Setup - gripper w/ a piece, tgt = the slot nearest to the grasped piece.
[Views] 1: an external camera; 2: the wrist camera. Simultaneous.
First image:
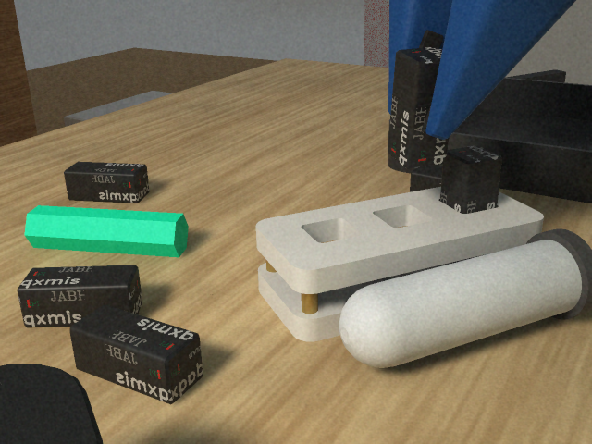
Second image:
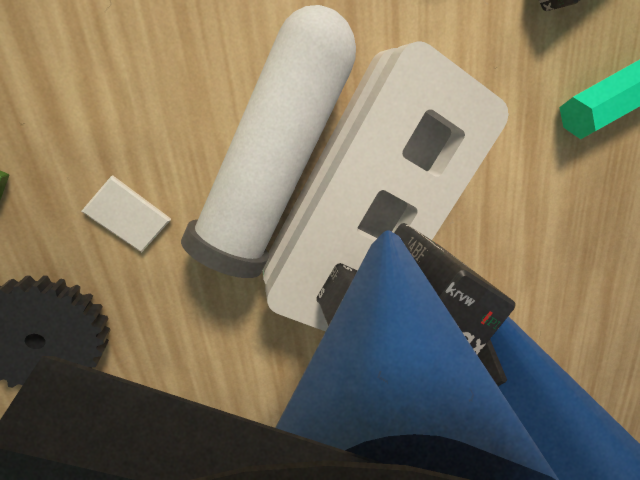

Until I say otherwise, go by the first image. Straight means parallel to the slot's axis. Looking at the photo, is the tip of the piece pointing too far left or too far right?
It's pointing too far left.

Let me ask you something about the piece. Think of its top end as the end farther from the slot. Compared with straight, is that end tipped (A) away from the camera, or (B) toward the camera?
B

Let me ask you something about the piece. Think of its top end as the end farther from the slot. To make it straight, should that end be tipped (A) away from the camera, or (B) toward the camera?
A

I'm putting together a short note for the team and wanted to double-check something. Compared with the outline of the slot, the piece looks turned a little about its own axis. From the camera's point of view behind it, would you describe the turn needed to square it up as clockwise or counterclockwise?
Counterclockwise

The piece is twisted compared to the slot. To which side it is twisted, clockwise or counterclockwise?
Clockwise

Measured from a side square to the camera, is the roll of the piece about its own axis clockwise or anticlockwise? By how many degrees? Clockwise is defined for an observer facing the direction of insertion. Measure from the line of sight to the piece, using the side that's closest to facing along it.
30.4° anticlockwise

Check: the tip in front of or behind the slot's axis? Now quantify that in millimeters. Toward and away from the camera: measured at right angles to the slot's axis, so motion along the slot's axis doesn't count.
2.5 mm behind
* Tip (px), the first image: (415, 158)
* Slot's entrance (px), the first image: (402, 216)
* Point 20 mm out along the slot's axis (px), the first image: (405, 158)
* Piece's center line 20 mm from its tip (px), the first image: (422, 99)
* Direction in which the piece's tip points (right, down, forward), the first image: [-0.01, 0.87, 0.49]
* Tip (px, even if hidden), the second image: (406, 256)
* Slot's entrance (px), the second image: (387, 220)
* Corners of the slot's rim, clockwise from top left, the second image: (380, 187), (419, 209), (394, 250), (354, 231)
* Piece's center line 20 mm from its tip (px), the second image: (436, 287)
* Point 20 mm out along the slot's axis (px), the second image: (415, 243)
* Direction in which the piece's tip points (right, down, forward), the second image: [-0.12, -0.30, 0.95]
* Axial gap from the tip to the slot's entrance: 19.3 mm
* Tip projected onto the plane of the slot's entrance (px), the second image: (381, 232)
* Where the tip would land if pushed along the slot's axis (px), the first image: (412, 213)

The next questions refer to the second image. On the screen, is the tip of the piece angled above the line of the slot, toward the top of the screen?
No

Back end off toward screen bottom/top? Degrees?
Toward screen top, 3.4°
